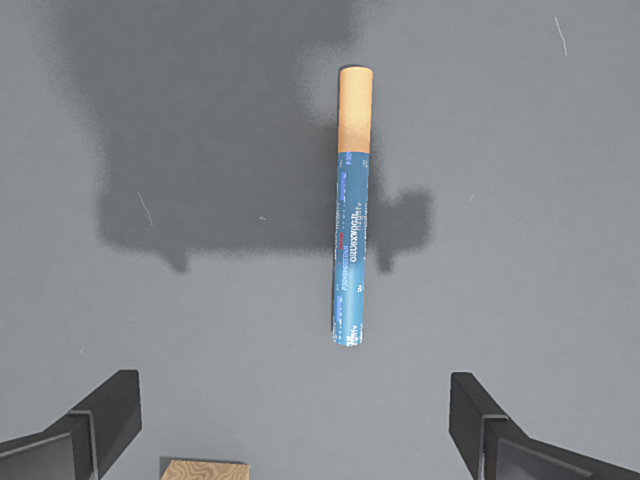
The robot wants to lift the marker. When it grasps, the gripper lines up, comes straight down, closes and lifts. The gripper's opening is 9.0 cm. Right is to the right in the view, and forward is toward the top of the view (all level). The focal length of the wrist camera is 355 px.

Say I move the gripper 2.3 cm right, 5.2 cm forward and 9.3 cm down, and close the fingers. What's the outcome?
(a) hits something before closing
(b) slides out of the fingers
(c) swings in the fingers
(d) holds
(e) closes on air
d
